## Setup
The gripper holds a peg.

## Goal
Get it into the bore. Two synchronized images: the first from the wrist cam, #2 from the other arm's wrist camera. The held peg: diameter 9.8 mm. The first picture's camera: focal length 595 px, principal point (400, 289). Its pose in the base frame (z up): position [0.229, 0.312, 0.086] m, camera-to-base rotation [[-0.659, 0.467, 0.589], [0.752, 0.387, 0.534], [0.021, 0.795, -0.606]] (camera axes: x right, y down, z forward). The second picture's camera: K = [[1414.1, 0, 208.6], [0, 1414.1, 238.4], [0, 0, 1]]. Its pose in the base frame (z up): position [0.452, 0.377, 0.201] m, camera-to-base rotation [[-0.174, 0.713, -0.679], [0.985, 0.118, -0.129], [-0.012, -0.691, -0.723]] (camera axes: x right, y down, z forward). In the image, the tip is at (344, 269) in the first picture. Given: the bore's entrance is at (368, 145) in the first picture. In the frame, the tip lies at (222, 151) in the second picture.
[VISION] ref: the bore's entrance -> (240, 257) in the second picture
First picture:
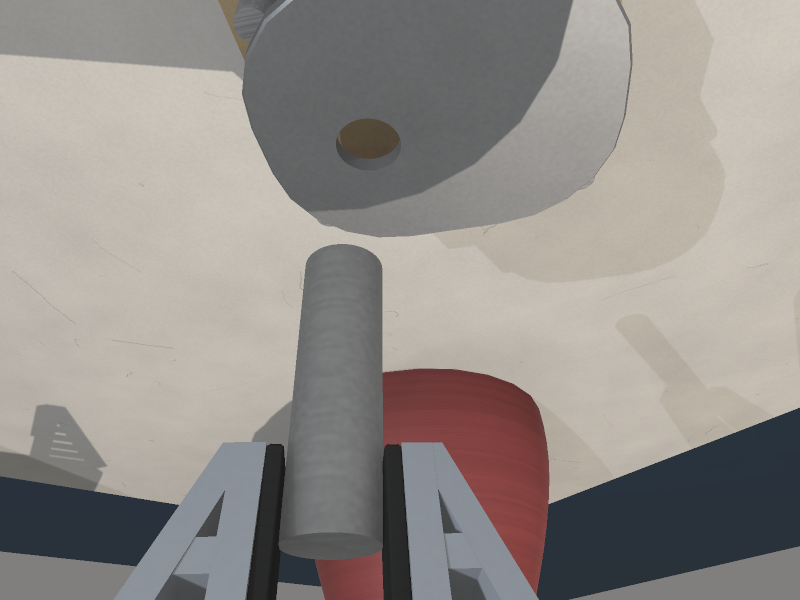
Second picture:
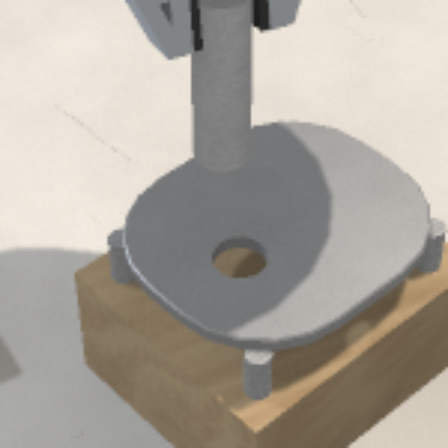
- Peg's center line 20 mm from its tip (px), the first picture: (337, 413)
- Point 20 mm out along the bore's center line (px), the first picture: (366, 240)
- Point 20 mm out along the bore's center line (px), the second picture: (240, 178)
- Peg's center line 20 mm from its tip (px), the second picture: (221, 59)
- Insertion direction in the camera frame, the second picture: [0.01, 0.69, 0.72]
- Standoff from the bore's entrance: 26 mm
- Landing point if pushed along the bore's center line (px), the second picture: (222, 257)
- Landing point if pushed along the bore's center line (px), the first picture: (350, 137)
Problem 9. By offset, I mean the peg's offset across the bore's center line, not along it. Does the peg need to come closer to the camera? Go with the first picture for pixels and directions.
No.
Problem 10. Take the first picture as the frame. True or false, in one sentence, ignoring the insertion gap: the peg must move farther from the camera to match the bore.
True, it must move farther from the camera.
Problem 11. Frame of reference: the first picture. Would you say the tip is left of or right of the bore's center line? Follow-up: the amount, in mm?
3 mm left
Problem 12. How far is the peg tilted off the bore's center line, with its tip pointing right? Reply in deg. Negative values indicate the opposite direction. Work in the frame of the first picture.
0
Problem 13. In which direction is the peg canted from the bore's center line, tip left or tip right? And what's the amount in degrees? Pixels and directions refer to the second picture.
0°
